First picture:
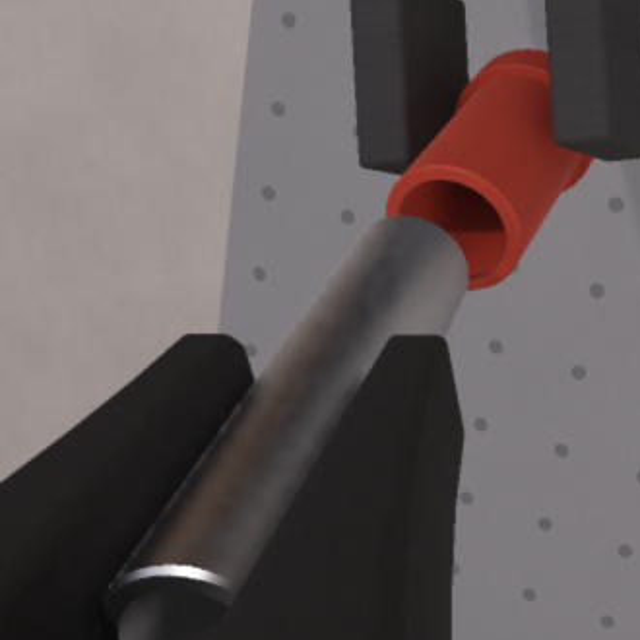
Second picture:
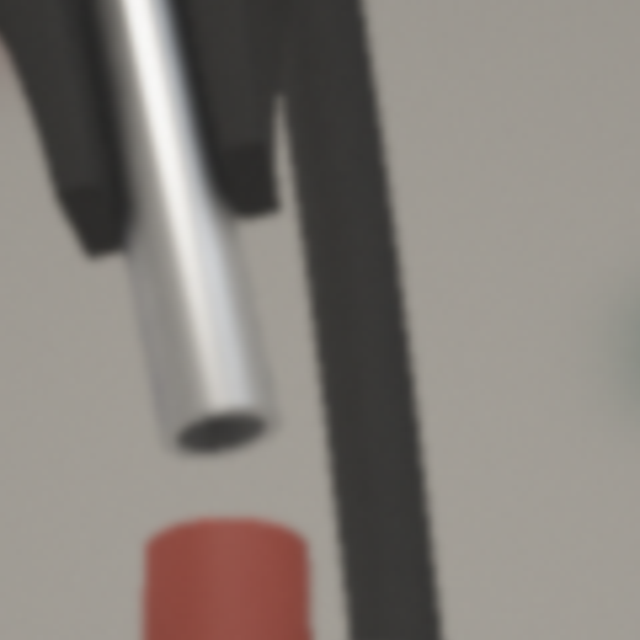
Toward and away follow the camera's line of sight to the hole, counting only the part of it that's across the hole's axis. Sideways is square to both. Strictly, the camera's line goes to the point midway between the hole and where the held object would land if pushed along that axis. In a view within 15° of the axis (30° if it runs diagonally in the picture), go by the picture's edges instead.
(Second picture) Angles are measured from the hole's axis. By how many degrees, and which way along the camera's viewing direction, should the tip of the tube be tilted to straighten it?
4° toward the camera
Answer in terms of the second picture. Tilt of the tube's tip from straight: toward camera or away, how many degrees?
Away, 4°
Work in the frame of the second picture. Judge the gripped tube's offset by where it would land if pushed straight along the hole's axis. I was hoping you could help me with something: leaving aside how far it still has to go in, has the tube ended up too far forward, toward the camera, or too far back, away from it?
forward
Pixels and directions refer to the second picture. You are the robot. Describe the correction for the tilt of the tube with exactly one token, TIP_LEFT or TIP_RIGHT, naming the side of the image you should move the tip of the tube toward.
TIP_LEFT
